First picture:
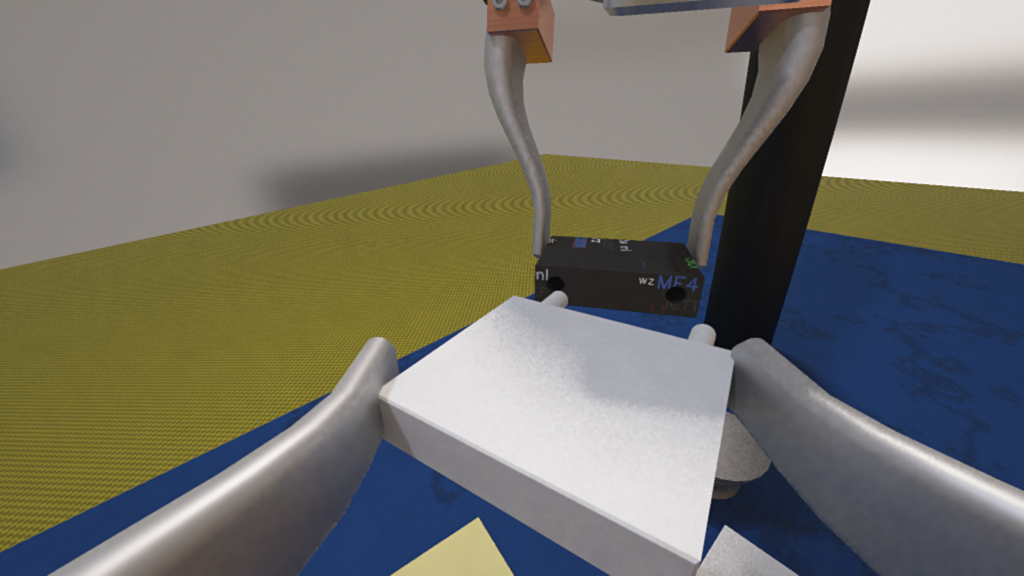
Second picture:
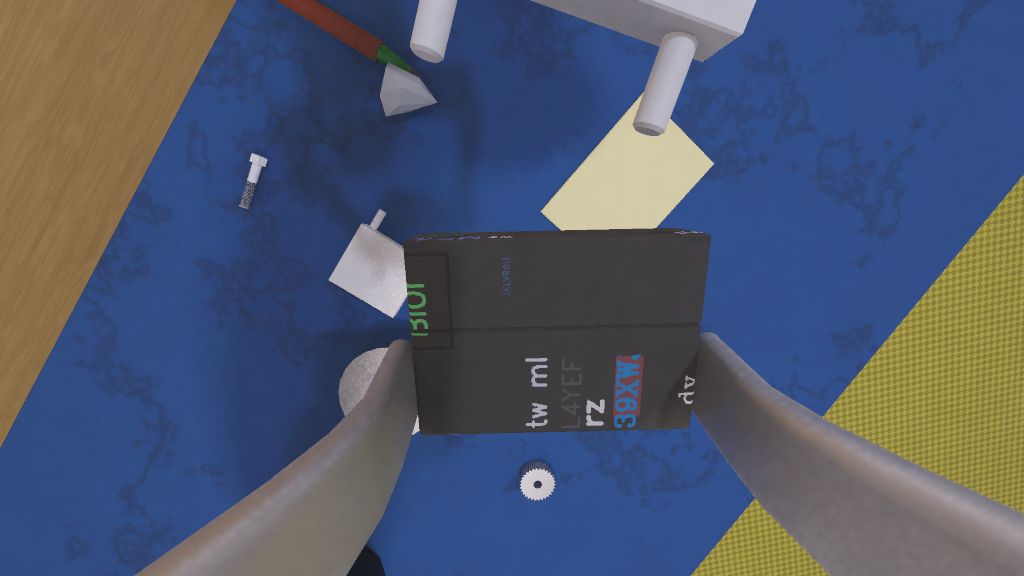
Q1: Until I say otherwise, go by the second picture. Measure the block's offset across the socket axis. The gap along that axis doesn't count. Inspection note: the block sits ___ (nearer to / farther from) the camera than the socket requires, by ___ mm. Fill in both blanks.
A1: Nearer to, 3.2 mm

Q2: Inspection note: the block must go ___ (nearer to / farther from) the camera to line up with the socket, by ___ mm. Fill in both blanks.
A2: Farther from, 3.2 mm

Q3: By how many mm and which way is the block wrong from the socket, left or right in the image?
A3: 2.4 mm left

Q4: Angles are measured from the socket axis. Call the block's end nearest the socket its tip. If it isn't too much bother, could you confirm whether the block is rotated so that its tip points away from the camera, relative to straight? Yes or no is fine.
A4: No

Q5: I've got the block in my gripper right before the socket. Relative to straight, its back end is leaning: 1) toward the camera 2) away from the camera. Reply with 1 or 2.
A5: 2

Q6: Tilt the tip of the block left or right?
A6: Right

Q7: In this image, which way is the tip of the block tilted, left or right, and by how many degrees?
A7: Left, 18.0 degrees

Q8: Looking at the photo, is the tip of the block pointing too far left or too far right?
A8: It's pointing too far left.
